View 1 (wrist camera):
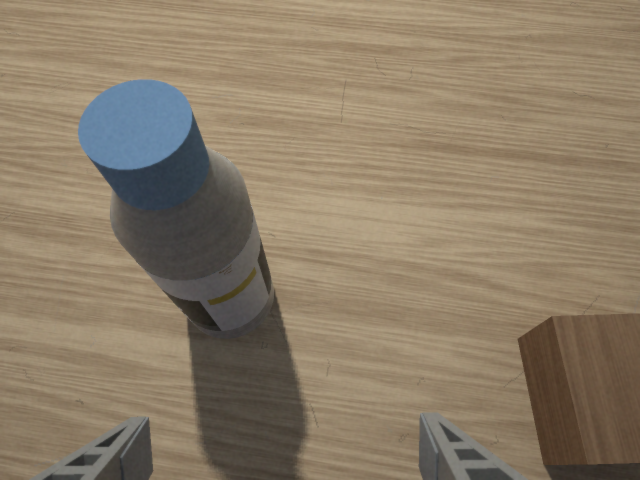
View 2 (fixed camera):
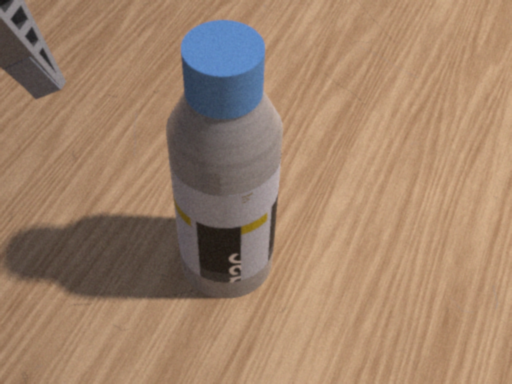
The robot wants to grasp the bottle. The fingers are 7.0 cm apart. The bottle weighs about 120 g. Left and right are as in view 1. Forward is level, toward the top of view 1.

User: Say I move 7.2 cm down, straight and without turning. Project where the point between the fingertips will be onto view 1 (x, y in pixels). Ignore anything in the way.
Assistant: (298, 450)

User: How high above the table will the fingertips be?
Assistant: 1.9 cm

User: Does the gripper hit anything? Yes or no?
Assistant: No
